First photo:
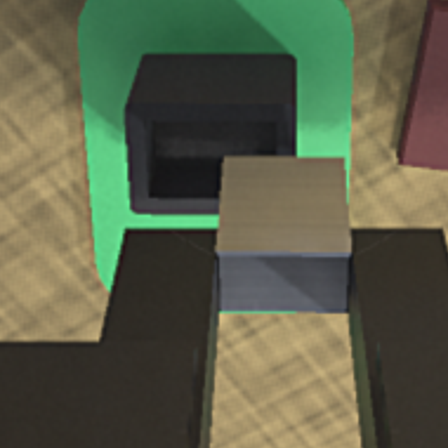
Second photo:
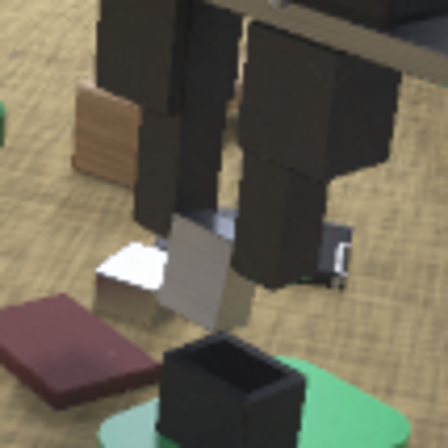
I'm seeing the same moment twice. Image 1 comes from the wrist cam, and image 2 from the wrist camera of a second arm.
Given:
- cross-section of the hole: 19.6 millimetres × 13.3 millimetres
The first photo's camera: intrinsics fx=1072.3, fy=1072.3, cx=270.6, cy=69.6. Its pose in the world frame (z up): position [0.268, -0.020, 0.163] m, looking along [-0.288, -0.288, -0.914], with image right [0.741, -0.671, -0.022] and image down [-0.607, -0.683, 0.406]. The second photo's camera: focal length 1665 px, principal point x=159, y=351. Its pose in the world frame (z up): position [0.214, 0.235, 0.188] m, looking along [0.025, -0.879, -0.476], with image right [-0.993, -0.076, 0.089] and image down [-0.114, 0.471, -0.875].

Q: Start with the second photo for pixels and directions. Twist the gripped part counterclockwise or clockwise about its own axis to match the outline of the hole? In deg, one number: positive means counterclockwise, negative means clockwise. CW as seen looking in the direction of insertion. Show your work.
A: Across its leading end, its midline runs from x=174, y=300 to x=228, y=330
Matched to the hole, that would run from x=174, y=300 to x=228, y=330
So it's rolled about 0°
So: 0
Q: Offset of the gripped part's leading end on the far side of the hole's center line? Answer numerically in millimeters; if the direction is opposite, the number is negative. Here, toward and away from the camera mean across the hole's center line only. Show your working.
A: The second photo: leading end at x=201, y=315, hole at x=235, y=365
The first photo: leading end at x=284, y=184, hole at x=211, y=160
Let g be the gap along the axis, d the offset away from the second photo's camera, and s the offset to the right in the second photo
s ≈ -8.3 mm
In the second photo it looks 9.5 mm out along the axis: 0.88 g + 0.48 d + 0.01 s = 9.5
In the first photo it looks 10.8 mm across the axis (right is positive): 0.77 d - 0.64 s = 10.8
Solving: g = 7.0 mm, d = 7.1 mm
So: 7.1
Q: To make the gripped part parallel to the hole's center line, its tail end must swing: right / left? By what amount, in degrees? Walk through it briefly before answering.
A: Leading end at x=201, y=315
20 mm back along its center line: x=221, y=226
If it were straight, that would be at x=211, y=228
The difference has a component of 9.5 px right
At about 4.88 px/mm, that's 9.5 / 4.88 = 1.9 mm
Its tail end leans asin(1.9 / 20) = 5° that way, so its leading end points left
So: left, 5°
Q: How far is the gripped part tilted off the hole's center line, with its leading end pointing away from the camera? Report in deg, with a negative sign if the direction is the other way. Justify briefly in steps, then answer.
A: If it were straight, the gripped part would be seen about 63° from end-on
It's seen about 70° from end-on
Its tail end leans 70 - 63 = 7° away from the camera, so its leading end points toward the camera
So: -7
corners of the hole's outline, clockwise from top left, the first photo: x=143, y=120, x=277, y=121, x=277, y=199, x=148, y=198
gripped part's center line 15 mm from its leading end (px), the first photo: x=283, y=256
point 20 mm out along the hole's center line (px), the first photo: x=200, y=233
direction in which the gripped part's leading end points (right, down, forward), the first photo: [0.02, -0.54, 0.84]
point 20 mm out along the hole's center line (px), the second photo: x=246, y=279
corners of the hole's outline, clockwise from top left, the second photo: x=179, y=355, x=224, y=338, x=291, y=375, x=247, y=394
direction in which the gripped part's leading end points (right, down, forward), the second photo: [-0.20, 0.91, 0.37]
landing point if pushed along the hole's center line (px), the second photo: x=197, y=344
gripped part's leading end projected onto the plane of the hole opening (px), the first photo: x=284, y=160
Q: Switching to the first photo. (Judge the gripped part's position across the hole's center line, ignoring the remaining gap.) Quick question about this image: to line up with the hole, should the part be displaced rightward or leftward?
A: It should be displaced leftward.
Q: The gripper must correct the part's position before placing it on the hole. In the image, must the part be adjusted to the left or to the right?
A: To the left
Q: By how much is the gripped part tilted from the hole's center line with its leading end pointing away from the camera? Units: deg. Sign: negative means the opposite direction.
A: -9
